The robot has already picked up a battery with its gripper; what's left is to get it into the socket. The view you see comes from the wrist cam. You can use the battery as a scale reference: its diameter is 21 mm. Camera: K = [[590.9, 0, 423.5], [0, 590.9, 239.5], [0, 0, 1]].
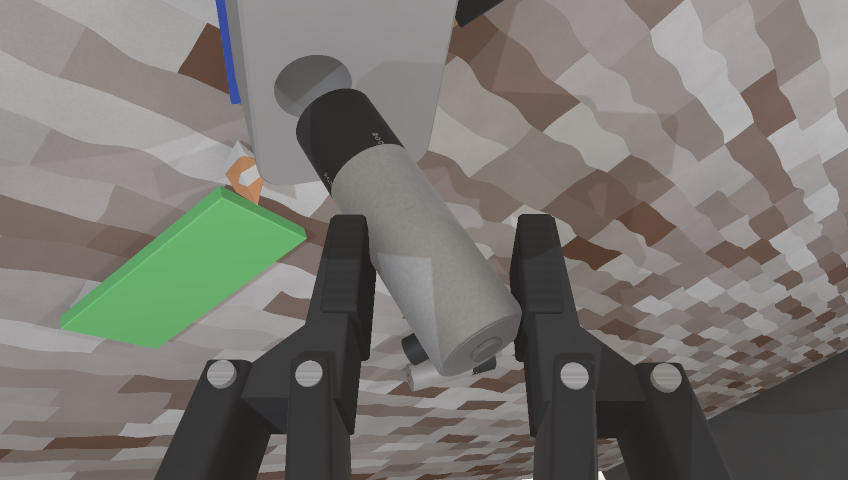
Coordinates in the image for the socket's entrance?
(313, 88)
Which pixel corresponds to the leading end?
(334, 121)
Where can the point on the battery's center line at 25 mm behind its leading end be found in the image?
(379, 189)
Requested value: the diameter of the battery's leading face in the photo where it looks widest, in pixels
83 px
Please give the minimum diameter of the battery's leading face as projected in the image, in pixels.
57 px
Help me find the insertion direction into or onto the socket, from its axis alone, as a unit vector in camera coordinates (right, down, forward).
[-0.32, -0.78, 0.54]
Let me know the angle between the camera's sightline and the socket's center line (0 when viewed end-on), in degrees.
40 degrees
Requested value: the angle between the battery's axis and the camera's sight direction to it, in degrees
48 degrees
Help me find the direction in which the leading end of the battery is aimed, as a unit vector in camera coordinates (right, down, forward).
[-0.50, -0.73, 0.47]
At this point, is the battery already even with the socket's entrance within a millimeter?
No
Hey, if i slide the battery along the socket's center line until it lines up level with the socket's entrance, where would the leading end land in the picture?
(318, 78)
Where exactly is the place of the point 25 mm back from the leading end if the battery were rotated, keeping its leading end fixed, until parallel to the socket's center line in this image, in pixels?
(360, 194)
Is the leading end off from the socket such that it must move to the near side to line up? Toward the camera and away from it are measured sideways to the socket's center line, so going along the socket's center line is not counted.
No
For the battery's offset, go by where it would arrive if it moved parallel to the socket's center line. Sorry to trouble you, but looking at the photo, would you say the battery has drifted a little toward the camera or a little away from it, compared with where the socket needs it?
toward
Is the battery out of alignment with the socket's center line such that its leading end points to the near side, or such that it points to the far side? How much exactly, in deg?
Near side, 3 degrees
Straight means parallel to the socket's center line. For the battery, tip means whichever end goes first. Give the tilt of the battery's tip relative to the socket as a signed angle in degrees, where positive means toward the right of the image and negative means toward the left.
-11°
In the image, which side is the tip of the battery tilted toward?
Left
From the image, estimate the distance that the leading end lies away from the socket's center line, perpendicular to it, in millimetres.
3.4 mm
